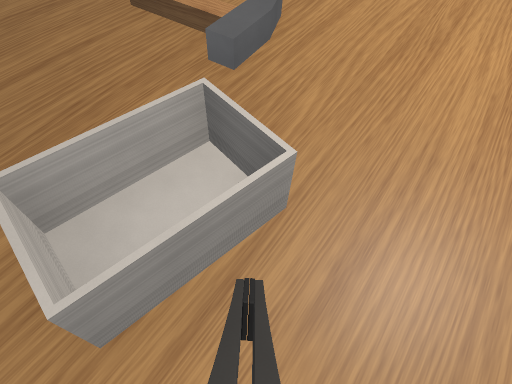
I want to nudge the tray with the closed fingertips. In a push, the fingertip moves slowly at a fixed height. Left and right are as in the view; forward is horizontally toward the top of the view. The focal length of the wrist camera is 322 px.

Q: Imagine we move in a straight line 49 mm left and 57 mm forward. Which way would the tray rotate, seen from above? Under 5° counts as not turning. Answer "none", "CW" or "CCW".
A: none

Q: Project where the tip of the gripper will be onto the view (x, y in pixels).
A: (155, 185)

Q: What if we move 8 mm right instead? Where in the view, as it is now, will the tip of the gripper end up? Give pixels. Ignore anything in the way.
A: (268, 295)

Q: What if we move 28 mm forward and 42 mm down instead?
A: (248, 269)
